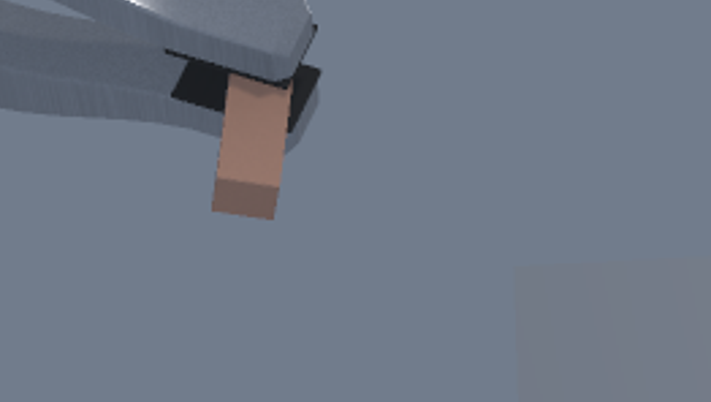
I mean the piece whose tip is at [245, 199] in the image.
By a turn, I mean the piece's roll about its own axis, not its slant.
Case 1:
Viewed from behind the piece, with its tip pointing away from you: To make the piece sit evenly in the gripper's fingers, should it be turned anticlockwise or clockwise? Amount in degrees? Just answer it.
9.6° clockwise
